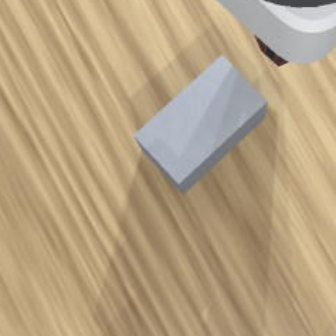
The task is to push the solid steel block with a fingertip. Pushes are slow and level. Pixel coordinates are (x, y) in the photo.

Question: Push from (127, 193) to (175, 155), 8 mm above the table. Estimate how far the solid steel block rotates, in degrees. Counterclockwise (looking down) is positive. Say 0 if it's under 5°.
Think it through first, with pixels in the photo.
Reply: In the photo, it goes mostly right.
The center of mass is at (202, 126). Projected to the push's height, it's at (203, 131).
The push's line passes through the center of mass.
Pushing right, through the center of mass, slides it with almost no turn.
Answer: 0
